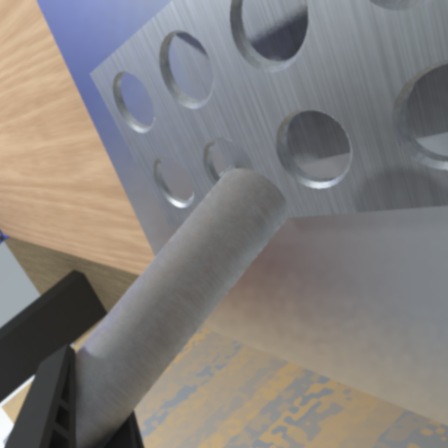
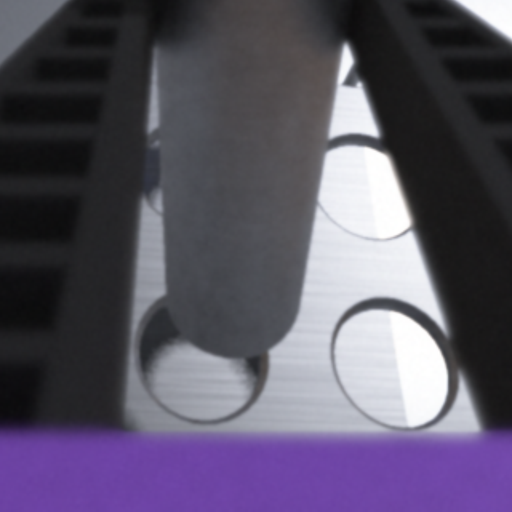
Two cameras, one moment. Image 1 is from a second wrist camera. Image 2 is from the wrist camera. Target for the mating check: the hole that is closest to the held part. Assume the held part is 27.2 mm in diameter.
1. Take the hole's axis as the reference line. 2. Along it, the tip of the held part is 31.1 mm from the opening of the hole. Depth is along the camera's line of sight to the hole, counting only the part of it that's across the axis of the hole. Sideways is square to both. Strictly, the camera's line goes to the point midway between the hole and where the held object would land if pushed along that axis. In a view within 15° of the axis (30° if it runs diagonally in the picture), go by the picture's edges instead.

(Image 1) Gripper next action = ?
Tilt the held part's back end 10° up in the image and 5° toward the camera, pivoting on its tip. Then guide it straight in.
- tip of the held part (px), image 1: [253, 199]
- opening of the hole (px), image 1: [311, 150]
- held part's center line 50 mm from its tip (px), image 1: [166, 305]
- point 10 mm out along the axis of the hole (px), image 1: [293, 165]
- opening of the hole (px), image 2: [202, 352]
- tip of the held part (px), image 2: [233, 291]
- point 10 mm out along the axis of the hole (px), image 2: [211, 334]
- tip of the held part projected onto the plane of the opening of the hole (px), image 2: [201, 351]
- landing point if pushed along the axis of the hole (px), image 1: [311, 150]
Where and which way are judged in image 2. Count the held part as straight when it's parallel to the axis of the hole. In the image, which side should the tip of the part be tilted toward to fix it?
Left
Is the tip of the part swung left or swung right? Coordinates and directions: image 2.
It's swung right.
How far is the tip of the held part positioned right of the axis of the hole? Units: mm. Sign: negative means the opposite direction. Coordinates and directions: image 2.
0
